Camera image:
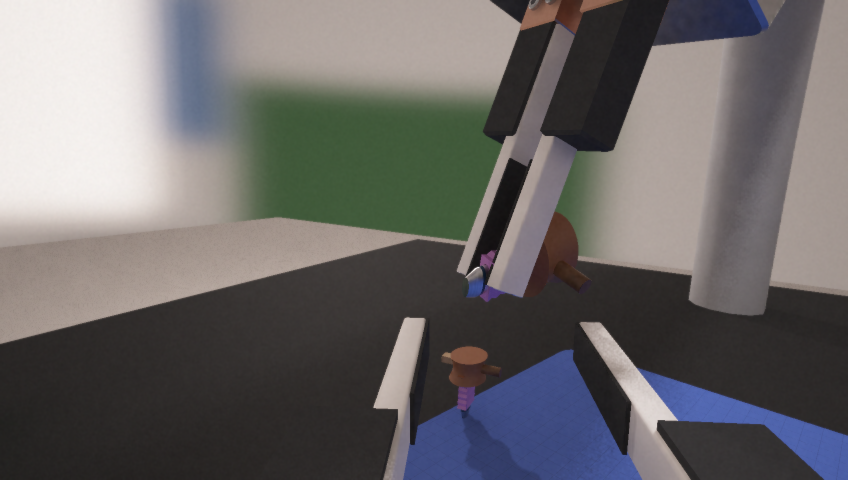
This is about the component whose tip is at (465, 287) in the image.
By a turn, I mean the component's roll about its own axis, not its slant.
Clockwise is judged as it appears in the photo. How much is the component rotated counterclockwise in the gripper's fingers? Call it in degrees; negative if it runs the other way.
-22

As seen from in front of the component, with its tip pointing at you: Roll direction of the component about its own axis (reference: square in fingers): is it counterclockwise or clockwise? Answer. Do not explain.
clockwise

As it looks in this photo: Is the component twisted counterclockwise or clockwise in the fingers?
clockwise

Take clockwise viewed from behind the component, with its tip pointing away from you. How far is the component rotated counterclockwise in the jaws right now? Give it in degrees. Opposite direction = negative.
22
